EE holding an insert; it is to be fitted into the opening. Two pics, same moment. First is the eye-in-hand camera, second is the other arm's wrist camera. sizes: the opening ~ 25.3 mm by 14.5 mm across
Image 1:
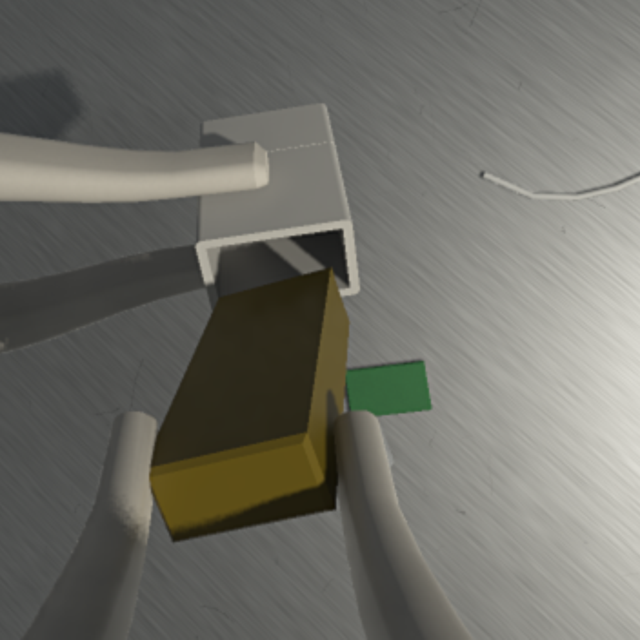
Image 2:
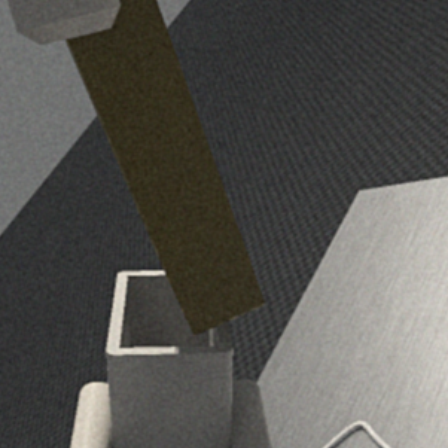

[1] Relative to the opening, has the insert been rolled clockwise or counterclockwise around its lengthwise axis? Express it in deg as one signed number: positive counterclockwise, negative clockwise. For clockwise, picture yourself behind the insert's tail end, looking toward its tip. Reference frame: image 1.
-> 11
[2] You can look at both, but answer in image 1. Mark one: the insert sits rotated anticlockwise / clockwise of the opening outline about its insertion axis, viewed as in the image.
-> anticlockwise
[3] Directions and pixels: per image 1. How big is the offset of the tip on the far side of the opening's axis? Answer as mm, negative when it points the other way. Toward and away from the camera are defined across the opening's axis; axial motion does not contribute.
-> 7
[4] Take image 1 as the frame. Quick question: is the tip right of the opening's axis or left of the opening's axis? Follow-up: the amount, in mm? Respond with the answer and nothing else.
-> 0 mm
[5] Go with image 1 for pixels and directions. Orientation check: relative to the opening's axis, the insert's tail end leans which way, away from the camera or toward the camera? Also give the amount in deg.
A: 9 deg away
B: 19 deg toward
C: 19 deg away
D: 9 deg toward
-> B
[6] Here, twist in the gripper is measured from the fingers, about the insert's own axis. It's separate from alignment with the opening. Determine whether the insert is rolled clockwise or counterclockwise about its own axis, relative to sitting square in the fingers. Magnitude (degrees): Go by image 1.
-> 19 deg counterclockwise
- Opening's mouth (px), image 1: x=279, y=268
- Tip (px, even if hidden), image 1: x=284, y=307
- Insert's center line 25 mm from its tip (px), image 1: x=267, y=371
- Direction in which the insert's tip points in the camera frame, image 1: [0.14, -0.29, 0.95]
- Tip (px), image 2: x=210, y=287
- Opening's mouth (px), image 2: x=168, y=307
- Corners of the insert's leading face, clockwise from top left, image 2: x=169, y=271, x=220, y=248, x=260, y=307, x=199, y=334
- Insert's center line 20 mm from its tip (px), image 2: x=168, y=179
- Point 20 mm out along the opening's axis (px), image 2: x=166, y=188
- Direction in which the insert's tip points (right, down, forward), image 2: [0.34, 0.84, 0.42]
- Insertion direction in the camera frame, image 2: [0.02, 0.94, 0.33]
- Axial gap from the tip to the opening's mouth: 3 mm
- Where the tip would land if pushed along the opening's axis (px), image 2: x=210, y=307
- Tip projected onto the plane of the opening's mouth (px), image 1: x=283, y=295
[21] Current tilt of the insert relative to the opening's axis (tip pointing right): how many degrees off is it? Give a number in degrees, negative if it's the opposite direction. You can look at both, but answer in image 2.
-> 19
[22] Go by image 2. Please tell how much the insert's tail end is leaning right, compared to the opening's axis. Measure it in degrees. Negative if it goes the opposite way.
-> -19
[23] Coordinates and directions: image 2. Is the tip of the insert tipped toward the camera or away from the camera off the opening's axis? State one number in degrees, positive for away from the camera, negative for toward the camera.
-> 8
